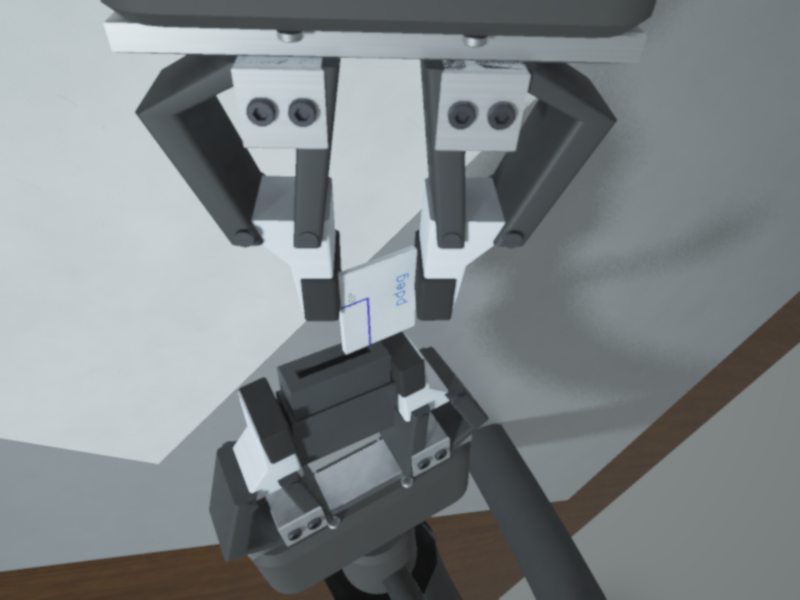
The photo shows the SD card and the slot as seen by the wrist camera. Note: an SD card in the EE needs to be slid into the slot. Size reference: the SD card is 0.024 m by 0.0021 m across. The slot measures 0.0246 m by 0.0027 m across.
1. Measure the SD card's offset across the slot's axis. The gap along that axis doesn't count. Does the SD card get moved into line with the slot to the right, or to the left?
left

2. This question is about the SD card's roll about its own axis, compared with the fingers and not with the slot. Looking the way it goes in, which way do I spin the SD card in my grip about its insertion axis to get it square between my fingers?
Clockwise

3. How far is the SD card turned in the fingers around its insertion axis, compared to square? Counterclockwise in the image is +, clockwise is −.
27°

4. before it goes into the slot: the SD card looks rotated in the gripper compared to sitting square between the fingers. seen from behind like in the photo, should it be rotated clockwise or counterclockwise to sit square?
clockwise

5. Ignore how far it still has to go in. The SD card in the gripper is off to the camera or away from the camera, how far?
Away from the camera, 1.0 mm.

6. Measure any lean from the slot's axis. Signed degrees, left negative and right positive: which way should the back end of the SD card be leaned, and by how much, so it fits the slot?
+2°

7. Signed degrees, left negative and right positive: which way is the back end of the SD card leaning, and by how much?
-2°

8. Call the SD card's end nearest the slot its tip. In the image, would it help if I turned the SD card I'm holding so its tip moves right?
No
